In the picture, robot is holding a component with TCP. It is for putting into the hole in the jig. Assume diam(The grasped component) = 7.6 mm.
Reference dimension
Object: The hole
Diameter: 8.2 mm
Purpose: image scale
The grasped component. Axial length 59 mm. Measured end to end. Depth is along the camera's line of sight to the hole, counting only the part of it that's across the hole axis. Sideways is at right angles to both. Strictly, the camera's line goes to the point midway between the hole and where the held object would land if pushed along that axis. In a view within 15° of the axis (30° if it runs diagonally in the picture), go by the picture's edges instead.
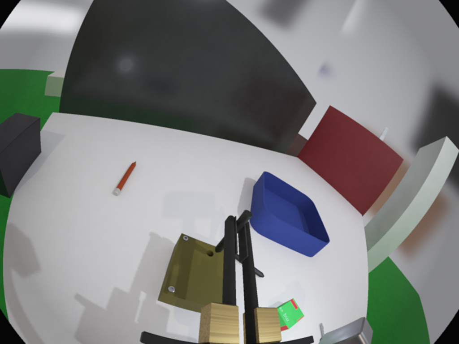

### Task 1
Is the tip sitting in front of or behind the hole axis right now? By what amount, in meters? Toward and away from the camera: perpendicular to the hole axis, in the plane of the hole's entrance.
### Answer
0.001 m in front
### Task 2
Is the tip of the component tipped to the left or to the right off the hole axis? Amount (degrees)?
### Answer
0.2 deg right
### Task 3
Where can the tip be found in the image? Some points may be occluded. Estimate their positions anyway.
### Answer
(216, 251)
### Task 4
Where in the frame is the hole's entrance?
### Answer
(210, 253)
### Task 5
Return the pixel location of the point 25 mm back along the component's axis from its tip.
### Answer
(228, 237)
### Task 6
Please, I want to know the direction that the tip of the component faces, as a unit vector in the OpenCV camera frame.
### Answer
[-0.46, 0.79, 0.40]
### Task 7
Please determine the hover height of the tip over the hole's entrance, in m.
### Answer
0.011
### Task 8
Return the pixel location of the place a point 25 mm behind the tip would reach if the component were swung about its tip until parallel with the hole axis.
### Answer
(228, 237)
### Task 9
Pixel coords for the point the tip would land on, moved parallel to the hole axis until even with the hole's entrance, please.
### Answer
(212, 256)
